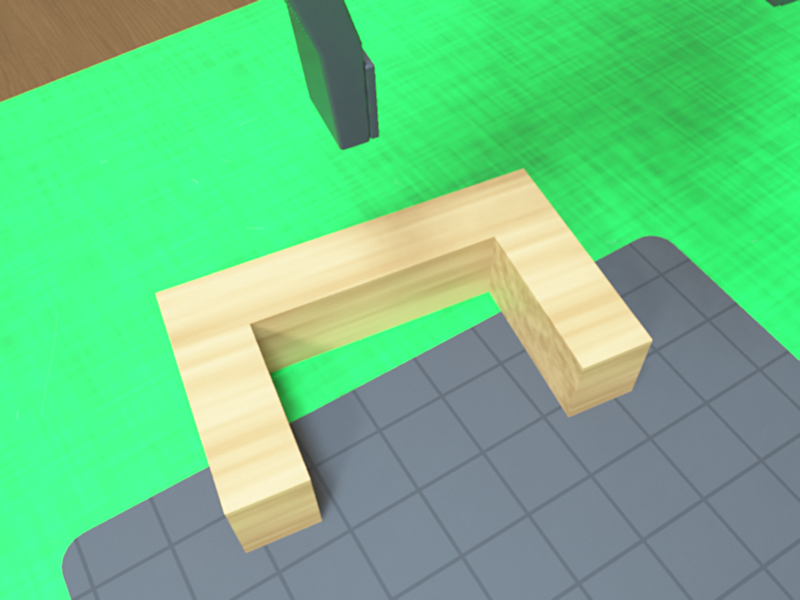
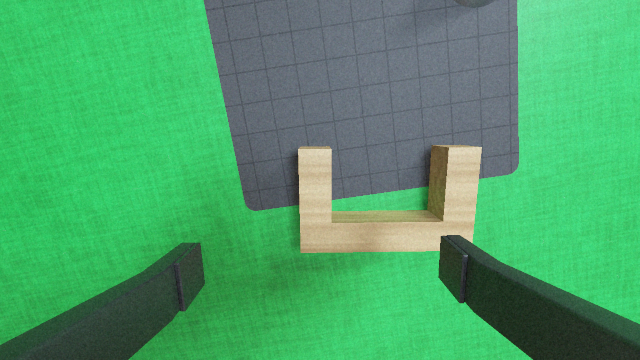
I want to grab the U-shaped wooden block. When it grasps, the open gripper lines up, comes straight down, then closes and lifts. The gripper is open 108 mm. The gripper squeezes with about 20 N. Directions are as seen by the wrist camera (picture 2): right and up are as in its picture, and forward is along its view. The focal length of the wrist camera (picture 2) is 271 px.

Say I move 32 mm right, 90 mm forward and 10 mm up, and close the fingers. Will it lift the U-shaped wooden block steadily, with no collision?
No.
